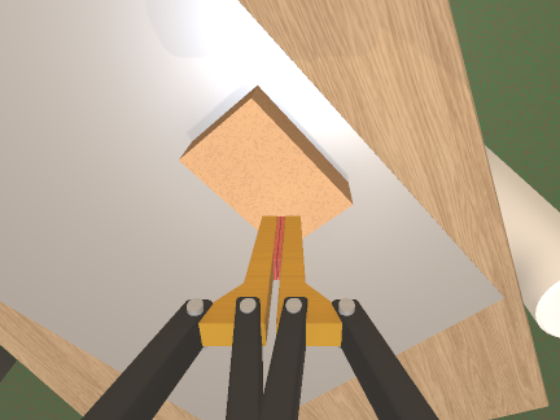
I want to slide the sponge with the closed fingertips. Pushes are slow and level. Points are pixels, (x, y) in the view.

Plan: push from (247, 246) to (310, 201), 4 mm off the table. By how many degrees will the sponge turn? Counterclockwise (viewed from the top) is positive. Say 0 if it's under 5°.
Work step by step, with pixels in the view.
In the view, it goes mostly right.
The center of mass is at (270, 172). Projected to the push's height, it's at (271, 165).
The push's line passes below the center of mass.
Pushing right, below the center of mass, turns it counterclockwise.
Answer: 30
